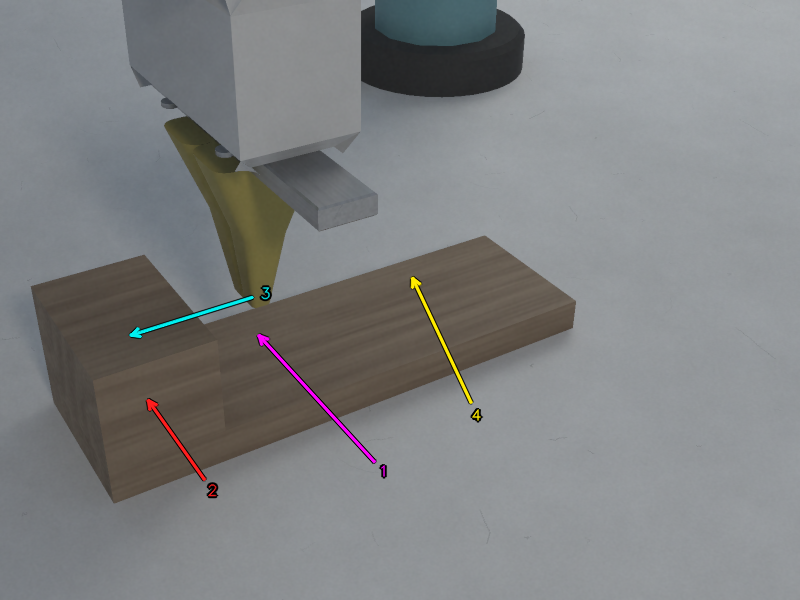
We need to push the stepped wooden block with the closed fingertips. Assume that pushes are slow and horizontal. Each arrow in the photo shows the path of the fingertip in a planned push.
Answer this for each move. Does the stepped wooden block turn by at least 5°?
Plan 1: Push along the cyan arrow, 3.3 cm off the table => No.
